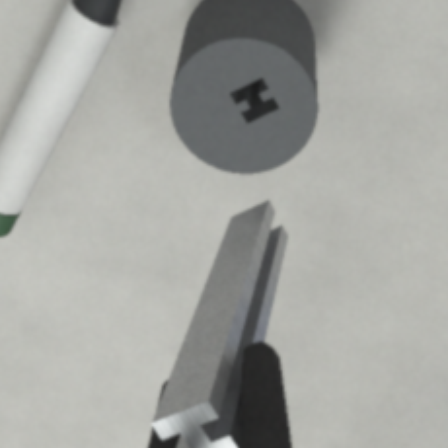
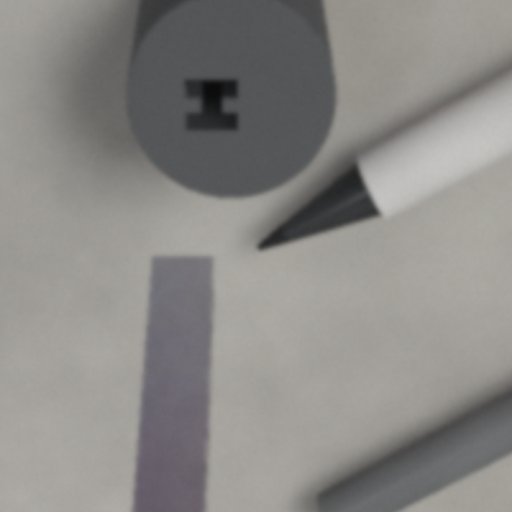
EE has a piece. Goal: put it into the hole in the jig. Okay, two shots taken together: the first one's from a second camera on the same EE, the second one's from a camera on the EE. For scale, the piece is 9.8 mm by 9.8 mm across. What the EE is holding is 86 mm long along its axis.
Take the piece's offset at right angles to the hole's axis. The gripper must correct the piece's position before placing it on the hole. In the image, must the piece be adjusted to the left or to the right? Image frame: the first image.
To the left
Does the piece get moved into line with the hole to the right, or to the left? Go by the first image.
left
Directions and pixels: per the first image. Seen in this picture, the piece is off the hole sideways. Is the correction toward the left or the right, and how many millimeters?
Toward the left, 3.2 mm
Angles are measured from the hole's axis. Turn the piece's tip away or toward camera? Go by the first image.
toward
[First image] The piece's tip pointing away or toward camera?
away
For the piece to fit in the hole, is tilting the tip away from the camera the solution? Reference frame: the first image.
No
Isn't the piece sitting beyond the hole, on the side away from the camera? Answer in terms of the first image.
No
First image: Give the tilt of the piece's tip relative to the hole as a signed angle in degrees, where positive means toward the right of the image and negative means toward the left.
+6°
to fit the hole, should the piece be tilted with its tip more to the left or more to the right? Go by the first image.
left
